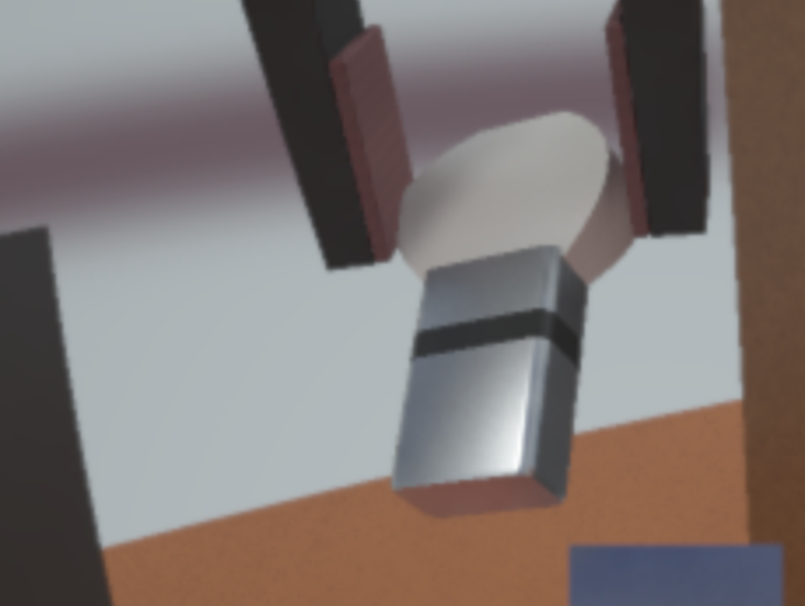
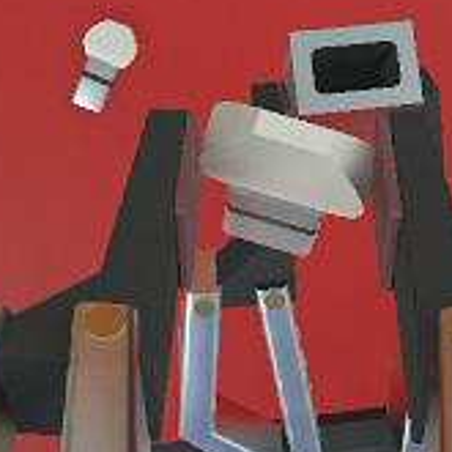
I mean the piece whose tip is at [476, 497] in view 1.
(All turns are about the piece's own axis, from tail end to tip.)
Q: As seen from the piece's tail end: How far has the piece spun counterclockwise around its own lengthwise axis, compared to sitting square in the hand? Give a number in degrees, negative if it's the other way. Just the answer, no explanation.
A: -16
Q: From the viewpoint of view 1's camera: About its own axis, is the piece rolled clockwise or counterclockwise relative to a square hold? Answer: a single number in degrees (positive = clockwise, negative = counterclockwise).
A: -16
